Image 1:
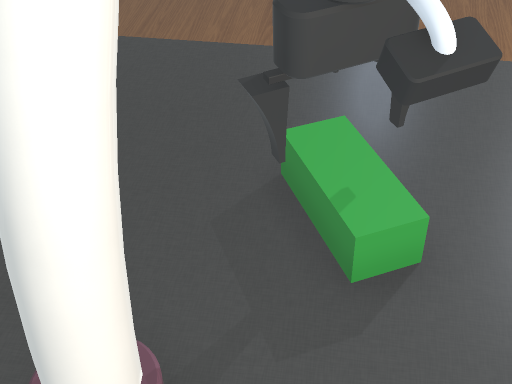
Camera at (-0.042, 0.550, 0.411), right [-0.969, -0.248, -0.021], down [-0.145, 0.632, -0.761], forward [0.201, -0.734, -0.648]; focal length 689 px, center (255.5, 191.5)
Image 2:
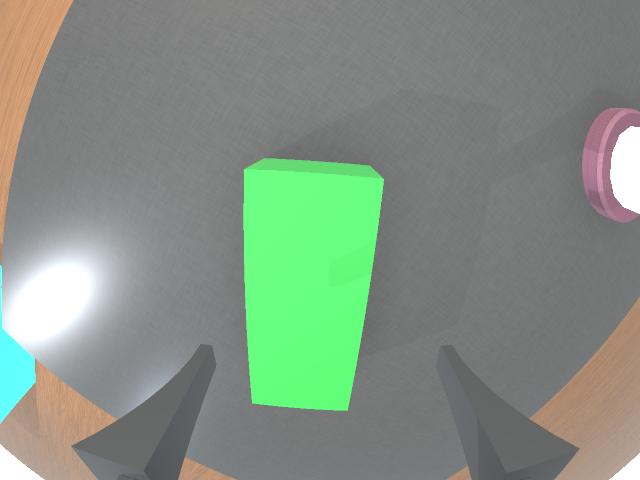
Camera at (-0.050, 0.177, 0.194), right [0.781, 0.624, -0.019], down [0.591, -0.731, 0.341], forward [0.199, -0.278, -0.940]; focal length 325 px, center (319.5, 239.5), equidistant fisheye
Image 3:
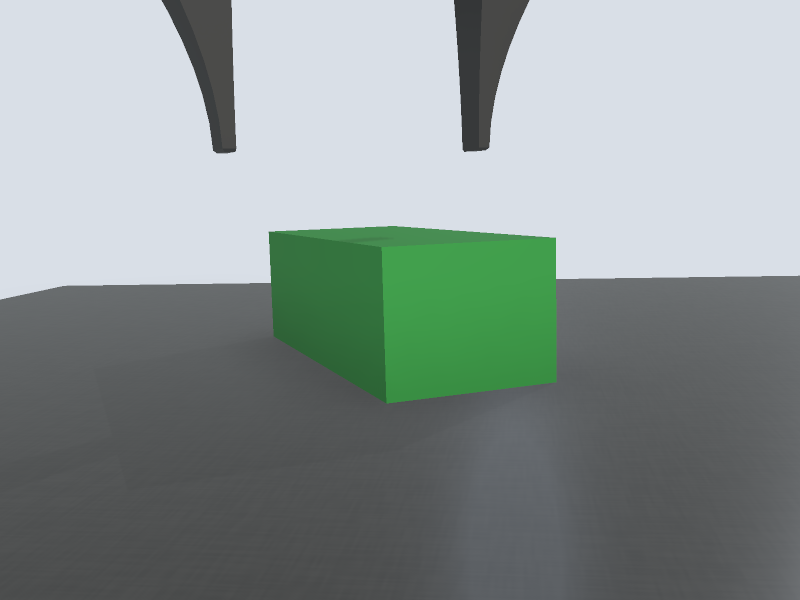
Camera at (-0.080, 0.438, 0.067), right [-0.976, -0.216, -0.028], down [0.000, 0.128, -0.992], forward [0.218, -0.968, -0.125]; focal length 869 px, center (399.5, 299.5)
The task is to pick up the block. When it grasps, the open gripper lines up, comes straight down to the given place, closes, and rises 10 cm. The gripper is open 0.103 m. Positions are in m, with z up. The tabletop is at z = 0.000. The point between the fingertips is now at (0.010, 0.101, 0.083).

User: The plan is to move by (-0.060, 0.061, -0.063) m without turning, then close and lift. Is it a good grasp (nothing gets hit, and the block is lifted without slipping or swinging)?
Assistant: No
